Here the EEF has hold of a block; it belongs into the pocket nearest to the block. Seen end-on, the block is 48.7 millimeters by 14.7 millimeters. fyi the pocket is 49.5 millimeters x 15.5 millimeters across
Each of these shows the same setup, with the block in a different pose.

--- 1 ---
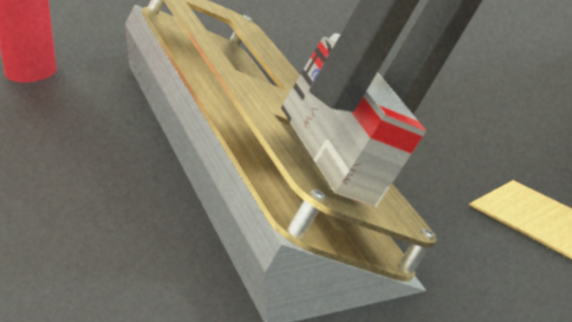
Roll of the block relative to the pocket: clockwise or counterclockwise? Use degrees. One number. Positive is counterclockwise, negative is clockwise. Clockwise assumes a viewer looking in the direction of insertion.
+1
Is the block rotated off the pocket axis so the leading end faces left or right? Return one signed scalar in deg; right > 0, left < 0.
-2
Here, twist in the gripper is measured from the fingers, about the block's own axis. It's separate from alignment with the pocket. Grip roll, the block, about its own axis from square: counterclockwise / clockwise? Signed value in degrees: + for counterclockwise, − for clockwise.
-29

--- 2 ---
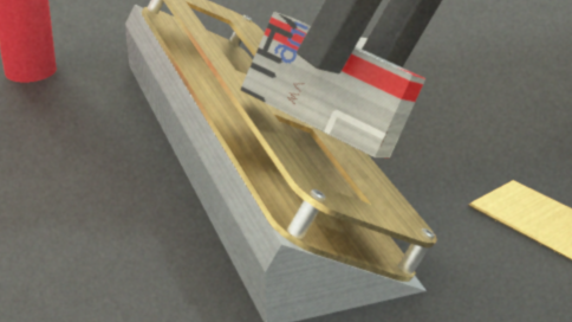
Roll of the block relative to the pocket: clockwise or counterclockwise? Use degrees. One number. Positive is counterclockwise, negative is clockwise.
+39
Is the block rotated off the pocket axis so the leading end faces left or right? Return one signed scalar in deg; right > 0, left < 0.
+6
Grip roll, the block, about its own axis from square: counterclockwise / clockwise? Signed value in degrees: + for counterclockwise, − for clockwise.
+13

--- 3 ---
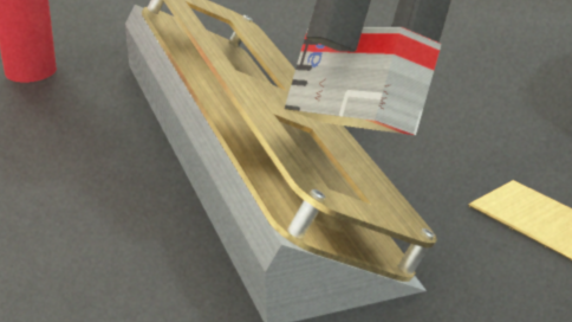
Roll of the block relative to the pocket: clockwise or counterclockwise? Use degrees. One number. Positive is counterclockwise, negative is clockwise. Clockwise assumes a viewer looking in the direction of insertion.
+2
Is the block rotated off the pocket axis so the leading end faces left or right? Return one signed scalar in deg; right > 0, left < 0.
+14
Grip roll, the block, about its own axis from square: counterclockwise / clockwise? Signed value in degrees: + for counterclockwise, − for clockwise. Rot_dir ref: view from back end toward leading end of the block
0
